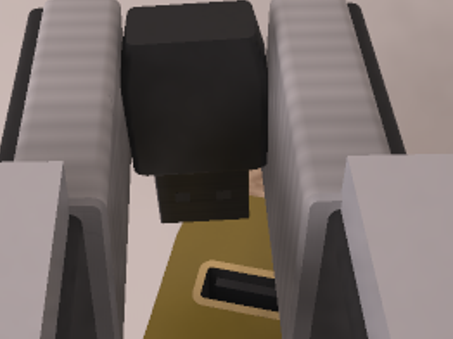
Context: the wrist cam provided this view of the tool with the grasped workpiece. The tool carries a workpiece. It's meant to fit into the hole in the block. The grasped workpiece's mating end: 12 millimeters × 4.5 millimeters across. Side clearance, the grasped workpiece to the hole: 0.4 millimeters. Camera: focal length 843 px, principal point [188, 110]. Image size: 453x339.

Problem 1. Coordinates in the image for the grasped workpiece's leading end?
[204, 208]
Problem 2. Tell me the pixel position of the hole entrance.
[247, 289]
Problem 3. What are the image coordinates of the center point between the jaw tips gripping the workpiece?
[195, 84]
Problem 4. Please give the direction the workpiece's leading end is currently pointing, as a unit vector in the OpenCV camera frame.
[0.06, 0.69, 0.72]
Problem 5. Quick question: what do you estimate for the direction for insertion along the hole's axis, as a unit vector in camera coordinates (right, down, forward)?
[0.06, 0.69, 0.72]
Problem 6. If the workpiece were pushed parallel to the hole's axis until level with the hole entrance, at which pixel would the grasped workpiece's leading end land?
[208, 258]
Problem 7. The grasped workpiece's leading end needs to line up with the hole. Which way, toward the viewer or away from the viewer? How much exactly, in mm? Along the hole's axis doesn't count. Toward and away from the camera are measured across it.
Toward, 5.6 mm
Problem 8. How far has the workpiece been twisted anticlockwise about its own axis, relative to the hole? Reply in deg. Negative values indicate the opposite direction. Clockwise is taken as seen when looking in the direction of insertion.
16
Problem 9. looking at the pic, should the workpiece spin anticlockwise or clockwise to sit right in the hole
clockwise
